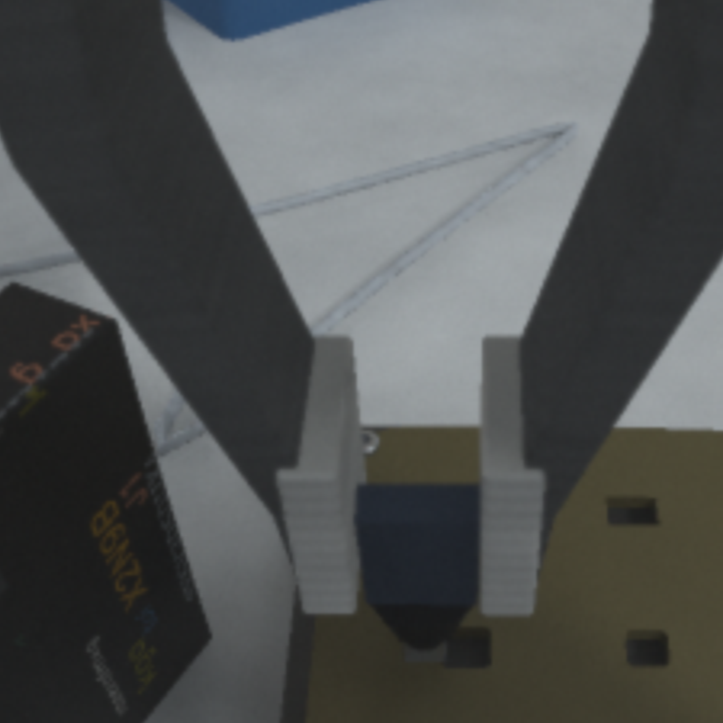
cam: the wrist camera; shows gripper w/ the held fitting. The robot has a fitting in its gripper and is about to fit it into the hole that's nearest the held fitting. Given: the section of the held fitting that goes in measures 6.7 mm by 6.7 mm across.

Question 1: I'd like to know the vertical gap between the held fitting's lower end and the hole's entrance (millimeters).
1 mm
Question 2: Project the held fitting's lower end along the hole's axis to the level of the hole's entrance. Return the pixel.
x=424, y=645
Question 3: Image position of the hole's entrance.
x=466, y=647
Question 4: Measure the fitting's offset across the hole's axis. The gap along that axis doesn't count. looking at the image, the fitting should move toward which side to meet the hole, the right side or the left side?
the right side
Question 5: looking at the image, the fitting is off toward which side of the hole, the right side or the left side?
the left side
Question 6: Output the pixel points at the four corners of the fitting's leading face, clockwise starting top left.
x=404, y=623, x=446, y=624, x=445, y=662, x=402, y=662
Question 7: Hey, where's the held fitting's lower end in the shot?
x=424, y=643
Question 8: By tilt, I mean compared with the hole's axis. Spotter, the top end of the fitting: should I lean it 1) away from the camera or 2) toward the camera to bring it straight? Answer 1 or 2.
1
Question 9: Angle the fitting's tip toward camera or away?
toward
